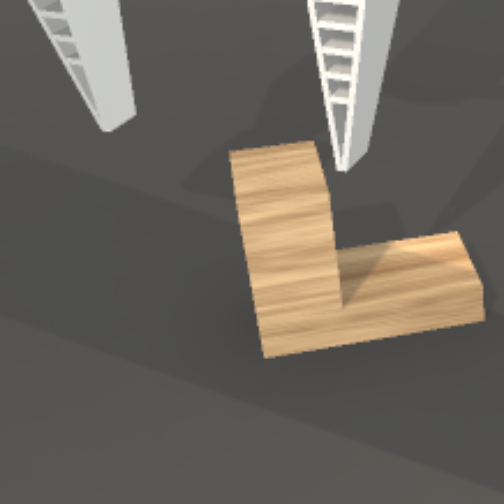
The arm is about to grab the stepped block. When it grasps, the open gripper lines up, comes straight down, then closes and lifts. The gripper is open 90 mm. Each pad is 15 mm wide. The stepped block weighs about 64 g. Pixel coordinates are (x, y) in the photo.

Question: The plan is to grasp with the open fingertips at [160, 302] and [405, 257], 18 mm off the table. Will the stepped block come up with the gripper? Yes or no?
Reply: Yes
